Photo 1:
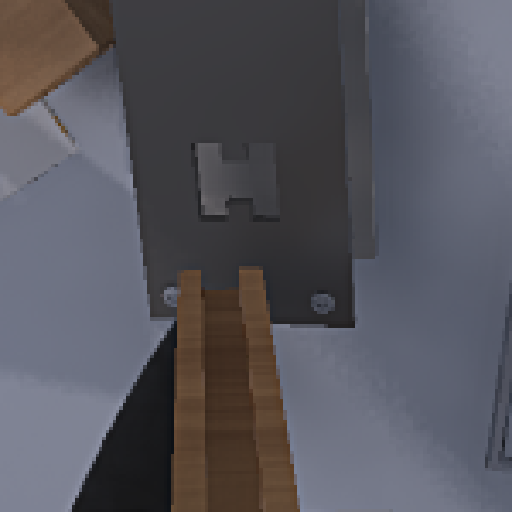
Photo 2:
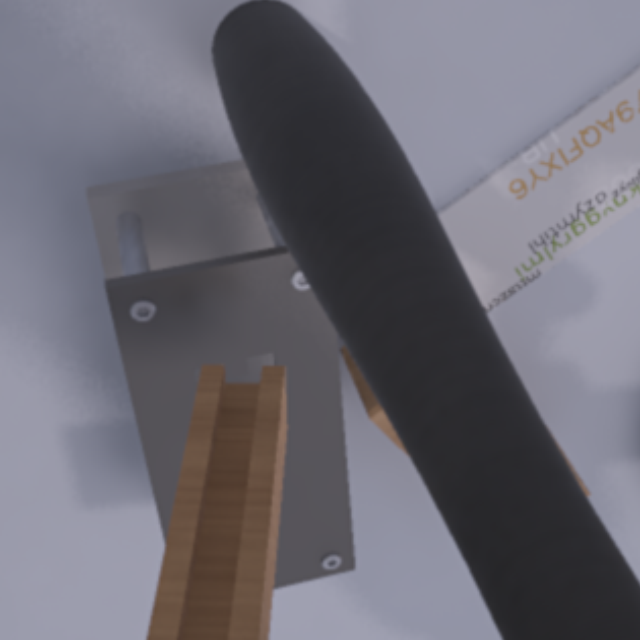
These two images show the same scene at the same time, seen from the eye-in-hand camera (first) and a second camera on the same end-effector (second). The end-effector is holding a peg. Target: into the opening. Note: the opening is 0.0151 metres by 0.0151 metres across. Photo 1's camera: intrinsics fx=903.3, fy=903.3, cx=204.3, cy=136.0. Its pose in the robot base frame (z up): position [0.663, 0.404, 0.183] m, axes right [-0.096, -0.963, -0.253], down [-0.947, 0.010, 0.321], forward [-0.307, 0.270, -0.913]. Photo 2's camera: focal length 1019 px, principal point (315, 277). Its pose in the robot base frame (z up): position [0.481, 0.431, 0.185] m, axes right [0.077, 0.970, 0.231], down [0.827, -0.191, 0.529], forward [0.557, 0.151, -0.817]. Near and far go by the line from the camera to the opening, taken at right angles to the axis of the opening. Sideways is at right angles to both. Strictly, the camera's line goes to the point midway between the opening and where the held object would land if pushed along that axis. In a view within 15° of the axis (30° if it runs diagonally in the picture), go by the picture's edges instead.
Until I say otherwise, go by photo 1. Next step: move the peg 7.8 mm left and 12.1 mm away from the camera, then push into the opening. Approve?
No. That move goes the wrong way. Swing the peg's back end 14 degrees left and 7 degrees away from the camera, pivoting on its tip. Roll it 4 degrees counterclockwise, as seen from its back end. Shift the peg 7.8 mm left and 12.1 mm towards the camera. Then slide it straight in.
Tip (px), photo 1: (221, 306)
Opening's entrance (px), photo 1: (235, 183)
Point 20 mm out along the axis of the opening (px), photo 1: (208, 229)
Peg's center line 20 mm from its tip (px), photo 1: (225, 374)
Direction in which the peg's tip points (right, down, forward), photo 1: [-0.01, -0.32, 0.95]
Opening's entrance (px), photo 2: (239, 392)
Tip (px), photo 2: (245, 397)
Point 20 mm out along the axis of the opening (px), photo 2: (259, 463)
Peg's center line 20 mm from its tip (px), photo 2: (233, 484)
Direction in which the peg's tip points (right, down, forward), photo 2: [0.03, -0.55, 0.83]
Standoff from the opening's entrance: 18.9 mm
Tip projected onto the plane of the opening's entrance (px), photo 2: (227, 331)
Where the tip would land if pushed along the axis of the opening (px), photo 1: (245, 255)
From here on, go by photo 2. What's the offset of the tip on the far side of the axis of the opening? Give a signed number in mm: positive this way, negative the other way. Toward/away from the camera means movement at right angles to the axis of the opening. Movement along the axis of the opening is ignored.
-14.4
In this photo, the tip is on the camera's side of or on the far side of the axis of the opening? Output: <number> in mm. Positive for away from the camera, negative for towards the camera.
-14.4
